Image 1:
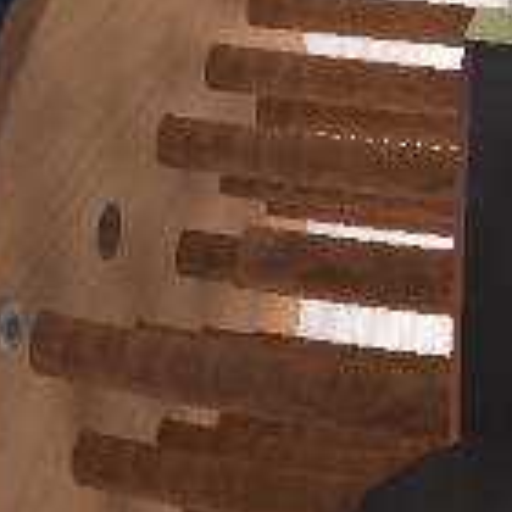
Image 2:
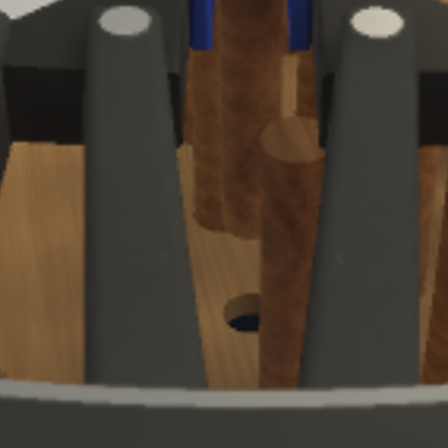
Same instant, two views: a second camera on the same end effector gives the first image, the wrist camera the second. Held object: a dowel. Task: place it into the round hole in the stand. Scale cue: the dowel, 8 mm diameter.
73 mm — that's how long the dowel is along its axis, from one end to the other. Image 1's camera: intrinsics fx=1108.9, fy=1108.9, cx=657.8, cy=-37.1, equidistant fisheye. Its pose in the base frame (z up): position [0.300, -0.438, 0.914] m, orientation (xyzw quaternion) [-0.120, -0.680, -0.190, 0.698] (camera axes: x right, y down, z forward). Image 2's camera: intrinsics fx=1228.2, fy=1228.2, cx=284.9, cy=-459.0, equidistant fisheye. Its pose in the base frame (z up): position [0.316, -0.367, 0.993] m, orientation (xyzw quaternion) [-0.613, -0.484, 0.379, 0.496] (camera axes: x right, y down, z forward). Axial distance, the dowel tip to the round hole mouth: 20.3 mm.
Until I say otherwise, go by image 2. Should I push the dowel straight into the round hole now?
Yes. It's lined up and straight, so slide it straight in.
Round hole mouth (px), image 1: (109, 231)
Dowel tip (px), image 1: (245, 253)
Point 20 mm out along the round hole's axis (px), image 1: (242, 253)
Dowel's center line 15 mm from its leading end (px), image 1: (352, 268)
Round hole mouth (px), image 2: (251, 313)
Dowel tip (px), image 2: (251, 220)
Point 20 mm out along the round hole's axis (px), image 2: (251, 221)
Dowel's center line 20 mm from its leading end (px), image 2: (250, 112)
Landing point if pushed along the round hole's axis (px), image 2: (251, 313)
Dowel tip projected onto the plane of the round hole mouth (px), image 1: (109, 231)

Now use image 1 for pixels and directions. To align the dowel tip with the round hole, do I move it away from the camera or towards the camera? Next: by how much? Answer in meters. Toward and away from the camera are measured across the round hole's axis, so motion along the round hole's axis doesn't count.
0.0000 m
